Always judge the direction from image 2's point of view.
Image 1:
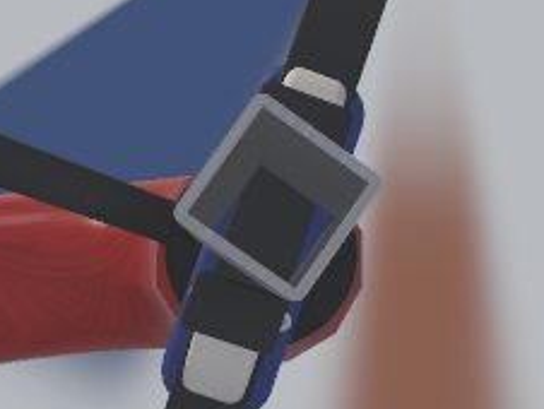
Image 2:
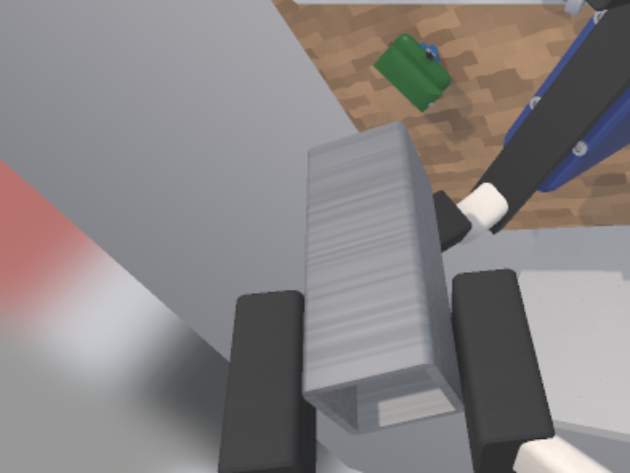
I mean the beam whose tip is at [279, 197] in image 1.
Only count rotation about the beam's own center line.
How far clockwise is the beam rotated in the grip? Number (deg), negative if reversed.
-16
